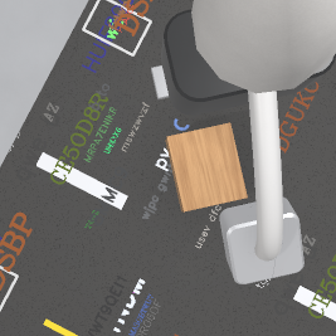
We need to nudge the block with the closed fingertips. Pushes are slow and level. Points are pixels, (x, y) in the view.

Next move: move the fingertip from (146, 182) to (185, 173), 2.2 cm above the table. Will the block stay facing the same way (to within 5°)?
Yes.

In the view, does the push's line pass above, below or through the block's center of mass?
Through it

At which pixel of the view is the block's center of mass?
(205, 168)

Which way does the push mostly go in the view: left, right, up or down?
right
